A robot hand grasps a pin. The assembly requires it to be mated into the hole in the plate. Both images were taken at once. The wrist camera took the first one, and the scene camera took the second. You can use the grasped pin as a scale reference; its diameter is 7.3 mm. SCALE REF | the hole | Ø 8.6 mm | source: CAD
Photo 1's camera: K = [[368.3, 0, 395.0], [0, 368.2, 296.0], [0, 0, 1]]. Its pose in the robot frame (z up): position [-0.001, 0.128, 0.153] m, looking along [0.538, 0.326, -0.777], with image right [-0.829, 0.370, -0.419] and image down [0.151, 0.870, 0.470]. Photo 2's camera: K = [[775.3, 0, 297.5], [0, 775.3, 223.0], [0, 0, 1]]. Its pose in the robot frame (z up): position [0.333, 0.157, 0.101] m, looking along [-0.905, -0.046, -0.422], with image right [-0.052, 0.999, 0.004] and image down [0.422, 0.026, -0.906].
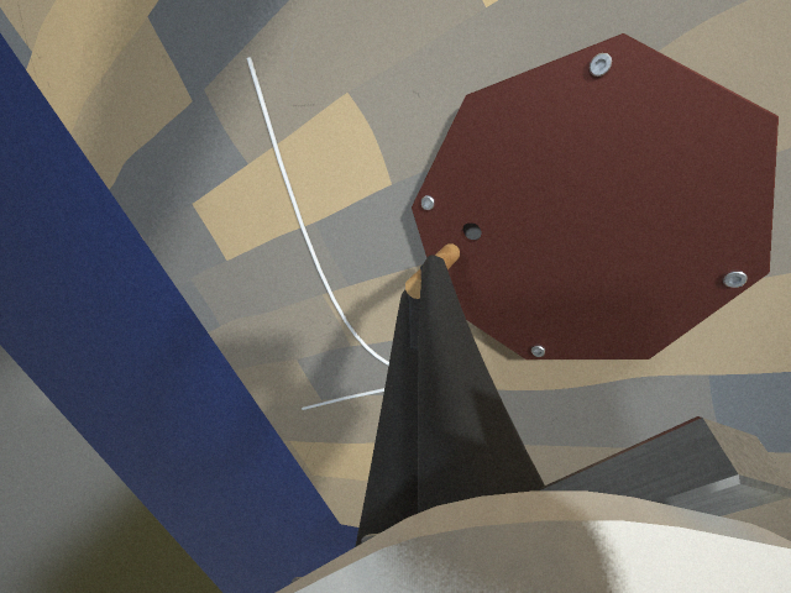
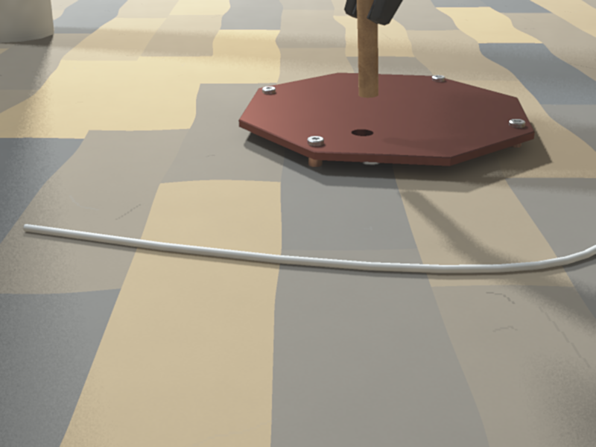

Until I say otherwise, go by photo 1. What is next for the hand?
Tilt the pin's rear end 2.8 degrees down in the image, pivoting on its tip. Shift the pin 3.4 mm right and 3.2 mm up in the image. Then slide it straight in.
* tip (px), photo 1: (450, 252)
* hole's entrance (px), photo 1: (471, 232)
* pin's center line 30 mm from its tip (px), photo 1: (421, 282)
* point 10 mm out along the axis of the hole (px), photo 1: (464, 241)
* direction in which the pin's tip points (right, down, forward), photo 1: [0.44, -0.42, 0.79]
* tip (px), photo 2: (368, 95)
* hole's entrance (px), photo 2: (362, 132)
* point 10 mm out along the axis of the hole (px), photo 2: (363, 107)
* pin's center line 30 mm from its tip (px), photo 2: (367, 11)
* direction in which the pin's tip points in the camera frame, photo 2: [0.05, 0.90, 0.42]
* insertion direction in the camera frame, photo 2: [0.00, 0.91, 0.42]
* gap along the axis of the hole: 15.9 mm
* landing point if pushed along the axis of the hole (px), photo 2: (366, 136)
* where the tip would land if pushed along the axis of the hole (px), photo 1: (462, 238)
